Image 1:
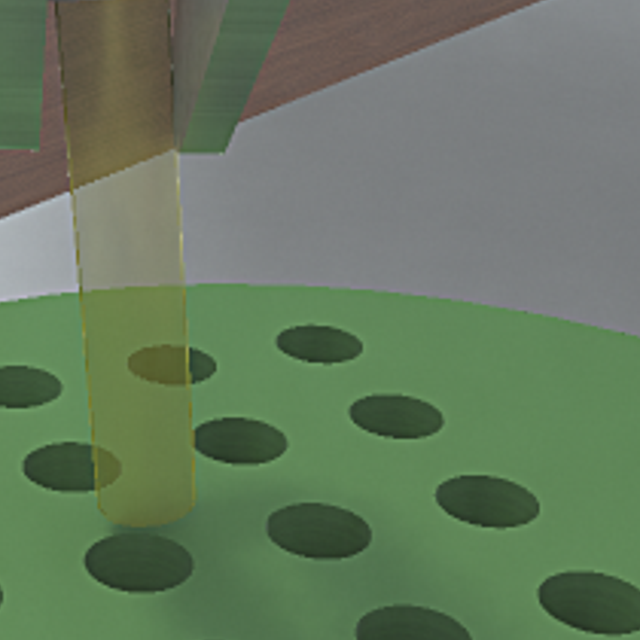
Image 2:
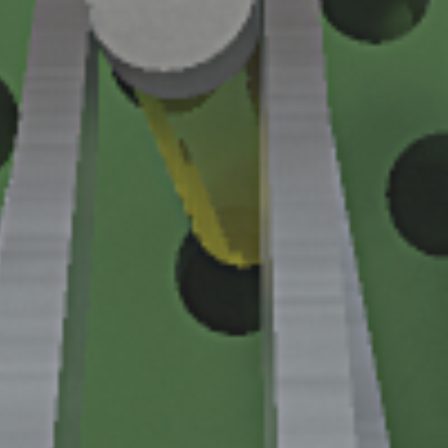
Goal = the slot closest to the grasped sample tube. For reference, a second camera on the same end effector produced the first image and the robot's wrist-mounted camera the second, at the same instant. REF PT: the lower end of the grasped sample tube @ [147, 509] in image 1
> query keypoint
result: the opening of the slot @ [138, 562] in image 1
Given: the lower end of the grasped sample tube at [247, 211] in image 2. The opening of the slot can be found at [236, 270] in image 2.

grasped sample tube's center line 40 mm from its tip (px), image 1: [119, 113]
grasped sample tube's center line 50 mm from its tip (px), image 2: [180, 18]
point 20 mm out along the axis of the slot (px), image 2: [237, 250]
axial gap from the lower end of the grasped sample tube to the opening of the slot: 3 mm
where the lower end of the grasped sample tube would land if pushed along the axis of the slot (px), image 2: [247, 215]
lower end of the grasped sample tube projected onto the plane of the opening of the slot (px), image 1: [145, 537]
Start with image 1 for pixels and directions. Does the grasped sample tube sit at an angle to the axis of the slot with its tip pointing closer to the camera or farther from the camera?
closer
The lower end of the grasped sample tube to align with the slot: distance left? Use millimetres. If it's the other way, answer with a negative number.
1
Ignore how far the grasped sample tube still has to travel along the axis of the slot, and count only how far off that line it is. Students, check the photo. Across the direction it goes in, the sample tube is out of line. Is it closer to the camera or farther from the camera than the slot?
Farther
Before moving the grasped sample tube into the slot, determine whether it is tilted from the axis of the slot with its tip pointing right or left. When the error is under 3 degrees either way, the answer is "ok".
right
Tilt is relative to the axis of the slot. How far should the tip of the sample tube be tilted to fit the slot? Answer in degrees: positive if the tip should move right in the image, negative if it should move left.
-7.1°
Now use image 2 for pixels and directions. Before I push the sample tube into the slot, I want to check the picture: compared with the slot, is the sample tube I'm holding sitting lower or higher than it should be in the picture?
higher
